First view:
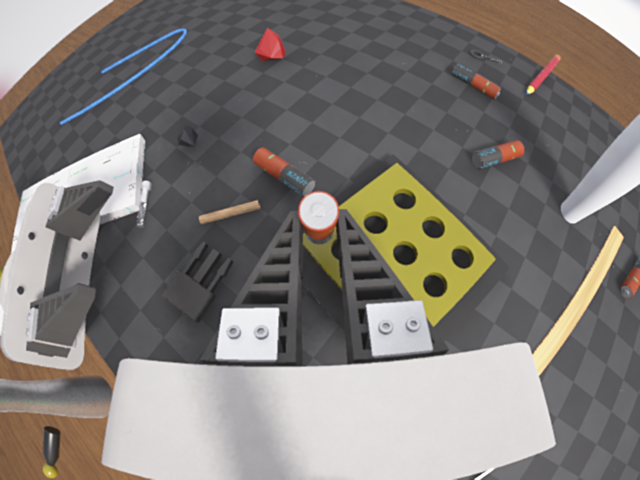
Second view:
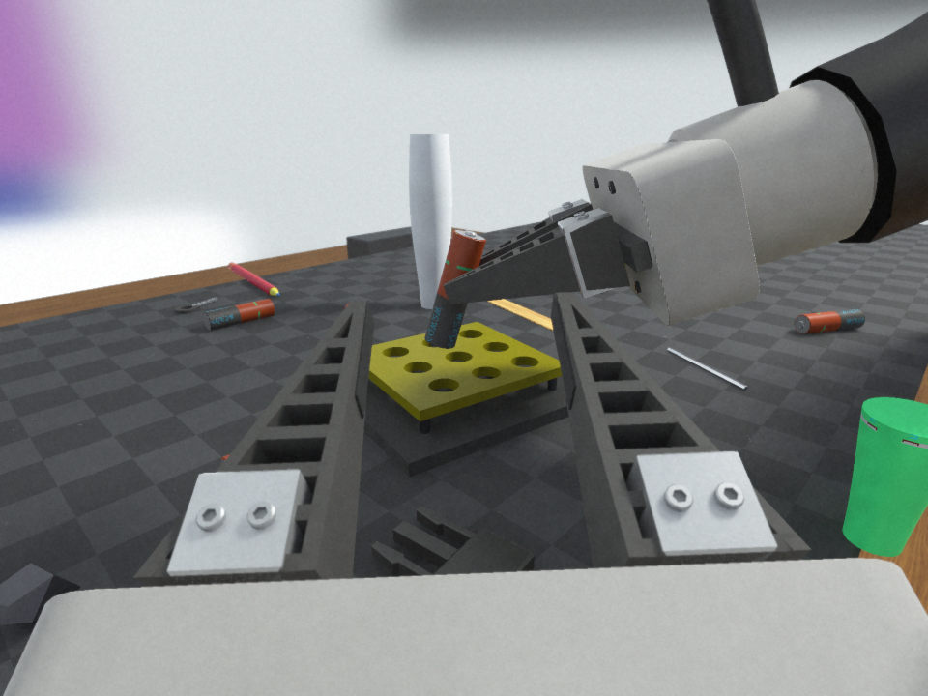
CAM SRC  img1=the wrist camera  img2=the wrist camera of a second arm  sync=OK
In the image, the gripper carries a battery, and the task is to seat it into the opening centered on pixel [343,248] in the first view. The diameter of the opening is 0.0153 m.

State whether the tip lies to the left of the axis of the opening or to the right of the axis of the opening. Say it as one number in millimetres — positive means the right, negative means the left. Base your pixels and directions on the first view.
-13
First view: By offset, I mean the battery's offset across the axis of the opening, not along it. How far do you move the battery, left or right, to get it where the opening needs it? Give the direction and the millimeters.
13 mm right
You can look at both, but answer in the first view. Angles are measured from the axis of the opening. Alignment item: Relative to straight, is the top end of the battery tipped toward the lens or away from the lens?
The top end is tipped 16° toward the lens.
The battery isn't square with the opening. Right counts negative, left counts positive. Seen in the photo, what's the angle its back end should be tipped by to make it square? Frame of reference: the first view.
2°
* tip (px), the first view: (319, 230)
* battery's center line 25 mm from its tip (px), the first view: (319, 222)
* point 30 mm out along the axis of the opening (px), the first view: (344, 227)
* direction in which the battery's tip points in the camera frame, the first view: [0.00, 0.11, 0.99]
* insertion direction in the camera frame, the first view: [0.05, 0.37, 0.93]
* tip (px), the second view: (439, 342)
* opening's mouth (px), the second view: (443, 385)
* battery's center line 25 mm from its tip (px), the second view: (454, 290)
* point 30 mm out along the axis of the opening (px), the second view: (442, 327)
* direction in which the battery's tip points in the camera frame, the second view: [-0.27, 0.90, 0.34]
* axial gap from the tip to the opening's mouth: 28 mm
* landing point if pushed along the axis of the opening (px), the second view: (440, 397)
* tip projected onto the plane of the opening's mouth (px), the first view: (321, 249)
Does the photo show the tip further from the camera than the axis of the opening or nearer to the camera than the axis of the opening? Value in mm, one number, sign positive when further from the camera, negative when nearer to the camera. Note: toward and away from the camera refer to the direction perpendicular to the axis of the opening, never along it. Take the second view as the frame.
-13
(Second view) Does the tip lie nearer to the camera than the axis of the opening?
yes
